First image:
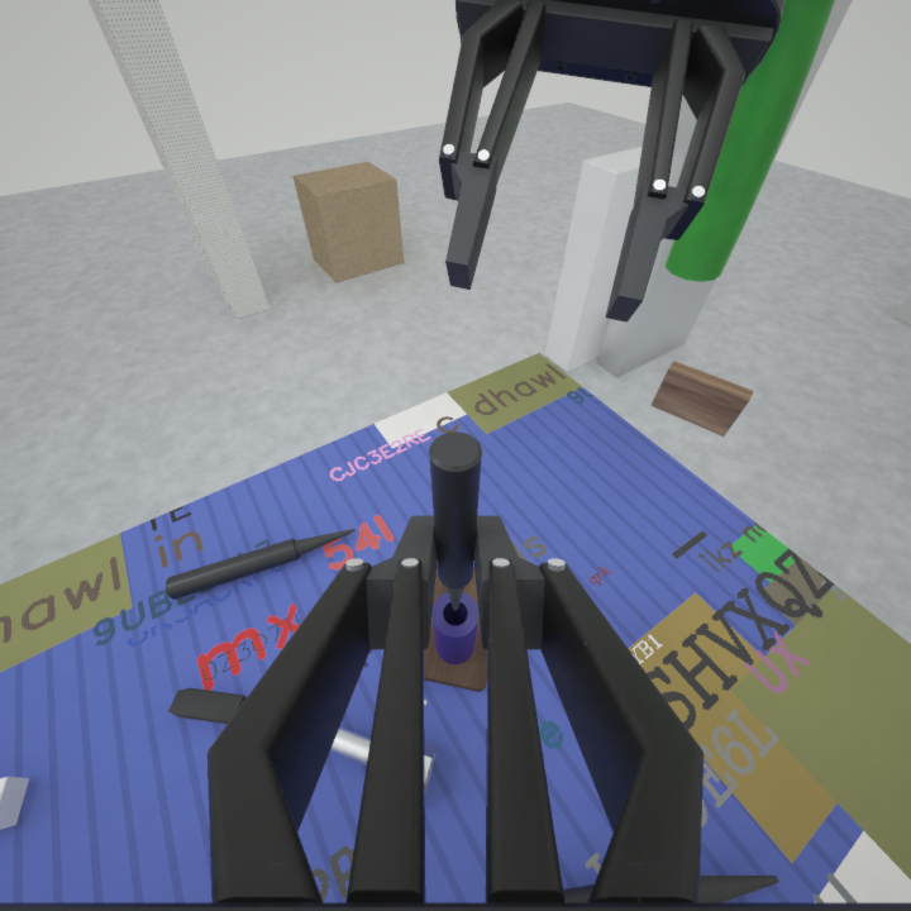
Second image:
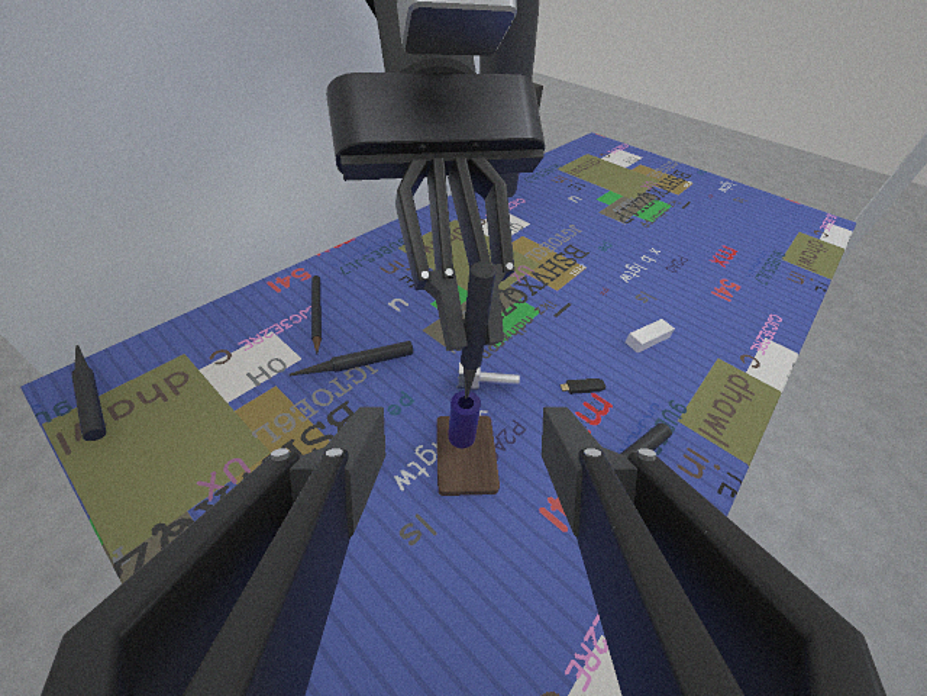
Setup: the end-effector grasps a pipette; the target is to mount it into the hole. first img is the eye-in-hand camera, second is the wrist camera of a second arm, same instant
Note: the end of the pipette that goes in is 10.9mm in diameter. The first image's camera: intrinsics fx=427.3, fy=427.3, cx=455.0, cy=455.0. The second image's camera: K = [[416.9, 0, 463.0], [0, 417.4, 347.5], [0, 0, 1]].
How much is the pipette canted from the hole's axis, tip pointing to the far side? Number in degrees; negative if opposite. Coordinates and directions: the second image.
0
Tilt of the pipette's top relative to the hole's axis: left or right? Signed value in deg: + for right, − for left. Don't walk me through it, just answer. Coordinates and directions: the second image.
0
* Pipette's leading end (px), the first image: [455, 608]
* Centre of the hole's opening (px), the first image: [455, 613]
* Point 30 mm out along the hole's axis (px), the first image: [455, 588]
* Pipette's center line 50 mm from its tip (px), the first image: [455, 561]
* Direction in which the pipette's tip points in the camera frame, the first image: [0.00, 0.65, 0.76]
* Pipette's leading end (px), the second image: [466, 397]
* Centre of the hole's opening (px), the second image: [465, 402]
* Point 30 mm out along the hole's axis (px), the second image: [469, 377]
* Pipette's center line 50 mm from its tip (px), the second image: [472, 352]
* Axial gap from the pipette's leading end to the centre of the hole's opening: 6 mm
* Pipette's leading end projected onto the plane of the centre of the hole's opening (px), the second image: [465, 402]
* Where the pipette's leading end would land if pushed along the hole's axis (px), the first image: [455, 613]
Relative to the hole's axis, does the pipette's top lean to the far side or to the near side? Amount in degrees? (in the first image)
0°
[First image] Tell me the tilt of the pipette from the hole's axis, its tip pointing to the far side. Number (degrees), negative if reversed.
0
